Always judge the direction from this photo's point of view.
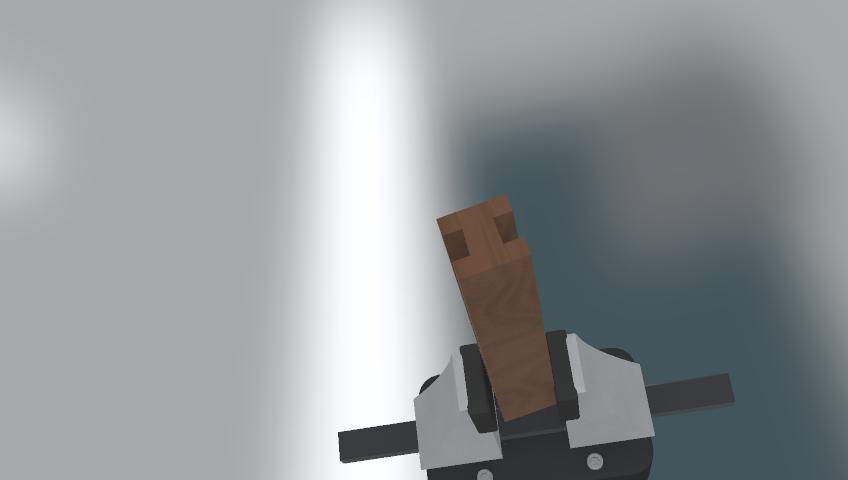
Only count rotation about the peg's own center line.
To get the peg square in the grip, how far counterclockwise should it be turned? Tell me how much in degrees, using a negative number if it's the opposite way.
-12
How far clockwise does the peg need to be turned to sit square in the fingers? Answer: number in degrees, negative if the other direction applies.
12
